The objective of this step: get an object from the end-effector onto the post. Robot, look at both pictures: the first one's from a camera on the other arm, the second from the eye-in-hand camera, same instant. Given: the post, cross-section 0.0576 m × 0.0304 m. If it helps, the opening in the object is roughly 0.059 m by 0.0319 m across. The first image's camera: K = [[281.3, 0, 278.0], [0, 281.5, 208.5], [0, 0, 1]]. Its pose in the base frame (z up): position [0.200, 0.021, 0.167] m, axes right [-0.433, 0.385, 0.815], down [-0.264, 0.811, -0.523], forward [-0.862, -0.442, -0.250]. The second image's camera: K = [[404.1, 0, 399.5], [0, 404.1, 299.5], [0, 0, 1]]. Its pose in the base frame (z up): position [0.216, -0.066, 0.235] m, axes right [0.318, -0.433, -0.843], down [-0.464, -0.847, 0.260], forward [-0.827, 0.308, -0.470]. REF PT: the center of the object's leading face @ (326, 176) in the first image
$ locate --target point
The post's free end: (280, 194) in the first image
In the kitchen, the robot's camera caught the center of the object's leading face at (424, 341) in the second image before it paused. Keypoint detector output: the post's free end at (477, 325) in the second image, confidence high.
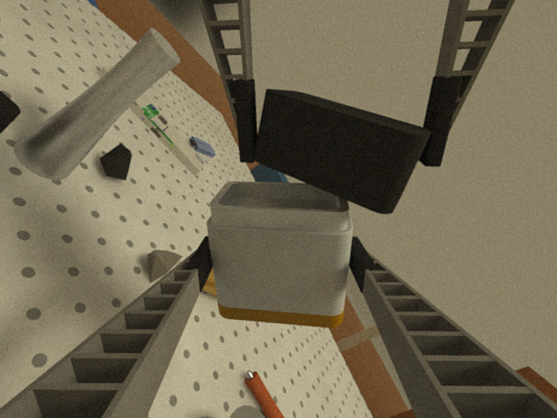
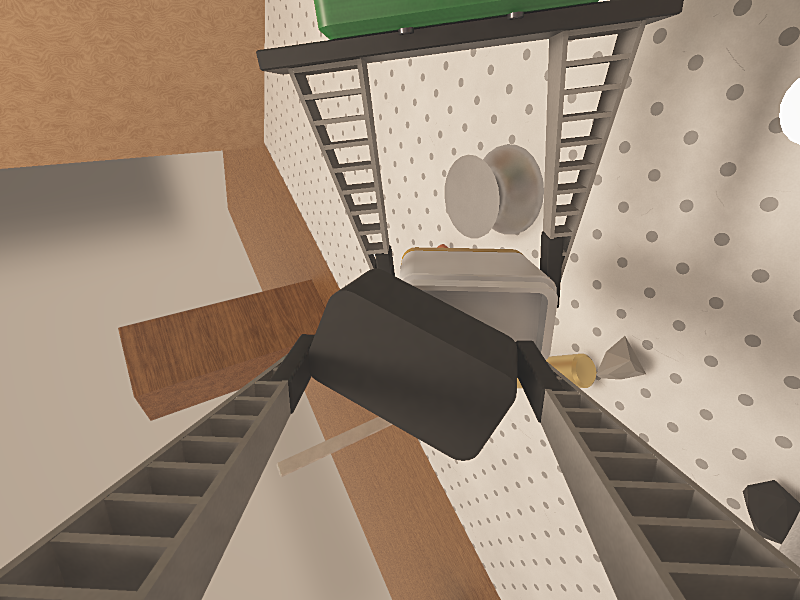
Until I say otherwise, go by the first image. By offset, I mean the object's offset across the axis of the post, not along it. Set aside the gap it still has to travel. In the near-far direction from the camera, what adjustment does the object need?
Move it nearer the camera.

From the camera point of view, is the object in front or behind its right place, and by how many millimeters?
Behind, 3.0 mm

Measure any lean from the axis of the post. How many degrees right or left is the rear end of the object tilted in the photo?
13.6° right.

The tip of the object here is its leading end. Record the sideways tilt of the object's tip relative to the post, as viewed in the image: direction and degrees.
Left, 13.6°

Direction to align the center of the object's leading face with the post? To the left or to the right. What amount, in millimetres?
20.1 mm left

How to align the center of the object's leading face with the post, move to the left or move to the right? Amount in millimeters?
20.1 mm left
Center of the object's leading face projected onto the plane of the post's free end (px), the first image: (325, 192)

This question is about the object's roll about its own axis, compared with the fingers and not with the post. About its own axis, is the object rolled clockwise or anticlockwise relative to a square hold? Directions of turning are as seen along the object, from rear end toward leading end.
Clockwise

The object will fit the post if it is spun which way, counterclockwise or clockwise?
counterclockwise

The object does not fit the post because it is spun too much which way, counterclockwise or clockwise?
clockwise
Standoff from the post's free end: 7.8 mm
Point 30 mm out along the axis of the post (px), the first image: (279, 125)
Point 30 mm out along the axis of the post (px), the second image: (490, 361)
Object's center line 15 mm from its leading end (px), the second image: (414, 358)

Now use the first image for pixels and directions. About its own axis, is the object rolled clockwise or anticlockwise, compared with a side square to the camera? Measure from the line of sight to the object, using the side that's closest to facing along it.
Clockwise
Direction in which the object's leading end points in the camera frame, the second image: [0.28, -0.30, 0.91]
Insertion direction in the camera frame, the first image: [0.02, 0.90, 0.44]
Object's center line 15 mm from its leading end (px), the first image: (337, 142)
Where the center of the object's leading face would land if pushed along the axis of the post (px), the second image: (424, 332)

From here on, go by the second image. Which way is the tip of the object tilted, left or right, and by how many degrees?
Right, 13.2 degrees
